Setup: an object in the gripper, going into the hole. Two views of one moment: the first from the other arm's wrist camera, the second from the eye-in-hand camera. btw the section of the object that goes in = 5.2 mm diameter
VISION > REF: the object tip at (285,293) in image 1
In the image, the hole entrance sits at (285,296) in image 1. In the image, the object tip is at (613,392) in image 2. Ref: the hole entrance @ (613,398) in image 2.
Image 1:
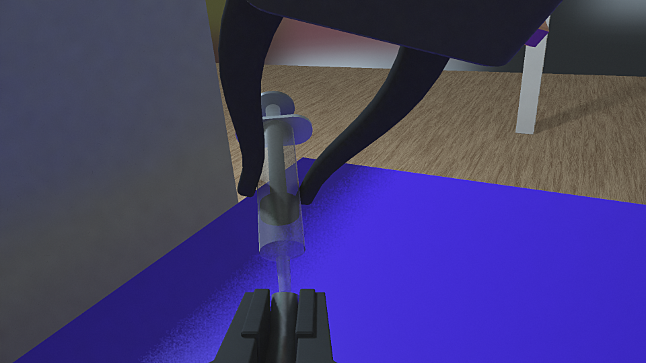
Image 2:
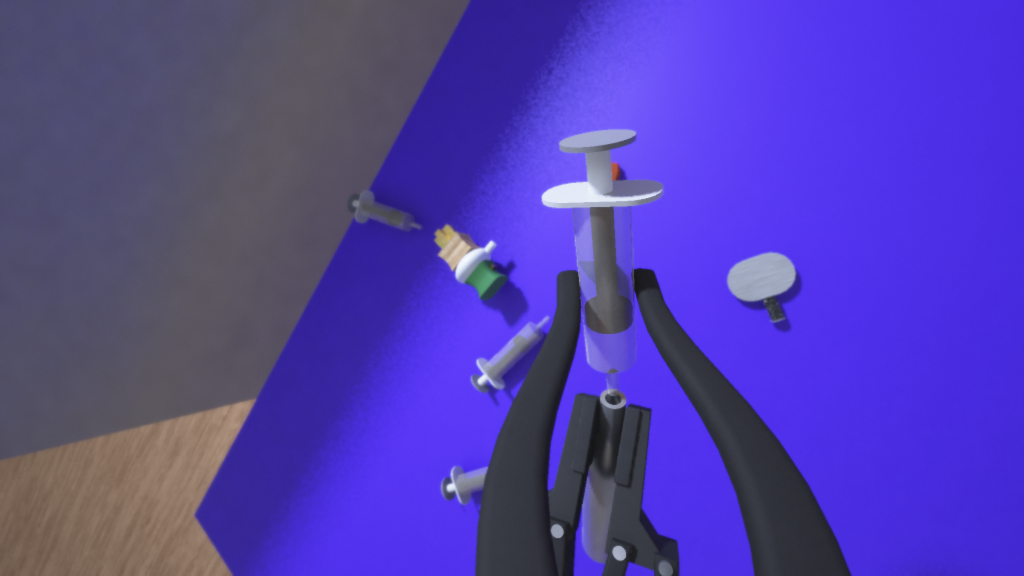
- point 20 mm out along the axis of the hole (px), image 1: (287,243)
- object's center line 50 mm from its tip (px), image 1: (277,179)
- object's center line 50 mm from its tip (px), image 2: (606,274)
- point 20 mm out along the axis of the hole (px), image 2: (616,359)
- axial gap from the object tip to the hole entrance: 1.6 mm
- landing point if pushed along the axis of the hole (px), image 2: (613,395)
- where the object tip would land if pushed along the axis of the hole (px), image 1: (285,297)
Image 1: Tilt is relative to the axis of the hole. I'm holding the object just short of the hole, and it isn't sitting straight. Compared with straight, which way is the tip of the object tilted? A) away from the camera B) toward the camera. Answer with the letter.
B
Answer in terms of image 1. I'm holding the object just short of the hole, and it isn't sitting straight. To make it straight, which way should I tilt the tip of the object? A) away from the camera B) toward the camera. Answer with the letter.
A
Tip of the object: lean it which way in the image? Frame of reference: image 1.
Left
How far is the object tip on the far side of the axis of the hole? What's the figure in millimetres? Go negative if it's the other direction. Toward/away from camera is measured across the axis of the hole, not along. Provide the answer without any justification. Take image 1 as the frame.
1.7
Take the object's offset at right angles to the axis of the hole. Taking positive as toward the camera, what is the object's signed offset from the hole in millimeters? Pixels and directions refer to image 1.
-1.7 mm
